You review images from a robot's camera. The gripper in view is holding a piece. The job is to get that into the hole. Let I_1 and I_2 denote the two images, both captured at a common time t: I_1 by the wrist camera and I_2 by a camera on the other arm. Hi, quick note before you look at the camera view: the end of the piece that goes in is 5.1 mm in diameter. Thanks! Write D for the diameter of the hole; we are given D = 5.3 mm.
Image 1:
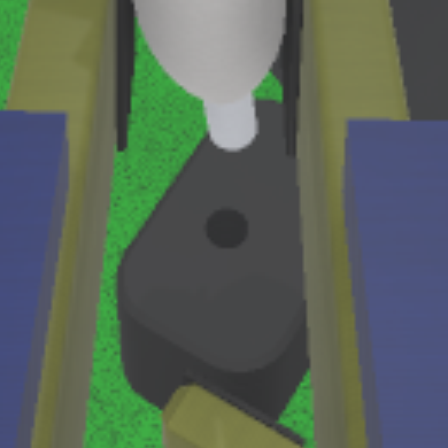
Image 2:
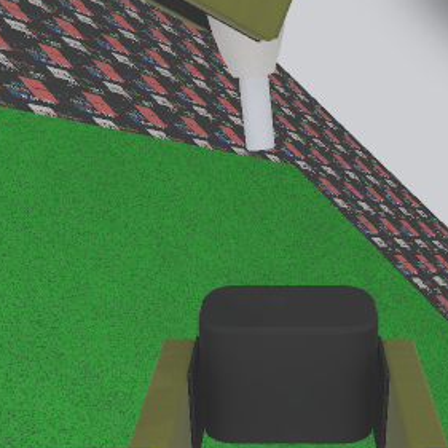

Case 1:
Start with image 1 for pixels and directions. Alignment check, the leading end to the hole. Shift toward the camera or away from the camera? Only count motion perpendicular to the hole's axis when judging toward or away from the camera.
Away
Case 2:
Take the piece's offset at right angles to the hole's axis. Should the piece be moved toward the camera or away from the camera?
away from the camera
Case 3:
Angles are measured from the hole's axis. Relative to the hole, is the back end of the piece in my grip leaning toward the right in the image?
No
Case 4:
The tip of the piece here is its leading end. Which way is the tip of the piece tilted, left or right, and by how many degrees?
Right, 6 degrees
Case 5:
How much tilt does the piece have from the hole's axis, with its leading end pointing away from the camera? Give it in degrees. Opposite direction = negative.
3
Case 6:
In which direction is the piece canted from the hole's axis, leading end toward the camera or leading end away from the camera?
Away
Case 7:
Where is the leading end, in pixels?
(233, 129)
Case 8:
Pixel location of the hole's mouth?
(227, 228)
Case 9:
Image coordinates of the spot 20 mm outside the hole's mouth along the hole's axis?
(230, 147)
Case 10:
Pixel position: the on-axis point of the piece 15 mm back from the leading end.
(221, 59)
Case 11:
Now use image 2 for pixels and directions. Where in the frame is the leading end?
(260, 148)
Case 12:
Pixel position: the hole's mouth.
(278, 300)
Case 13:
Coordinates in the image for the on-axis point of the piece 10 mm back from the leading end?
(254, 89)
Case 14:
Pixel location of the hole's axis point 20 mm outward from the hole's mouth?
(277, 201)
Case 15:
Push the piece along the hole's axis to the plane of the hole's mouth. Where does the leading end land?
(263, 304)
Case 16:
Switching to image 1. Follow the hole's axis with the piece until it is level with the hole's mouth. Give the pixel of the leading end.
(227, 255)
